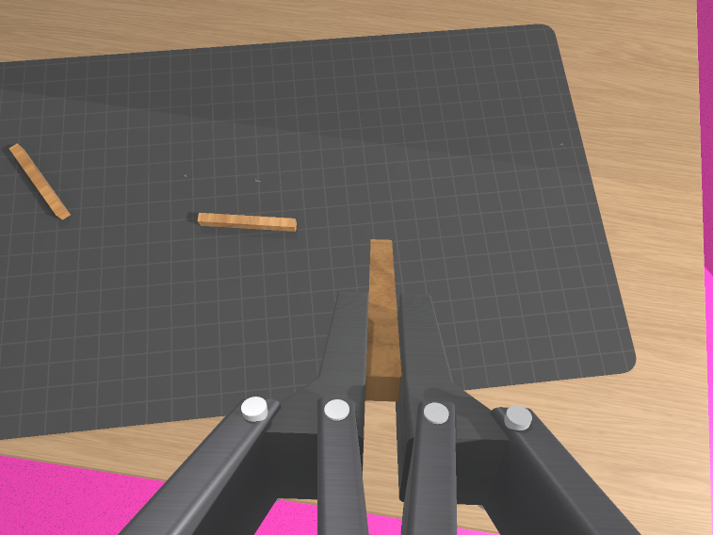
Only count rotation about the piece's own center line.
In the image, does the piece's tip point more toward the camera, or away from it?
away
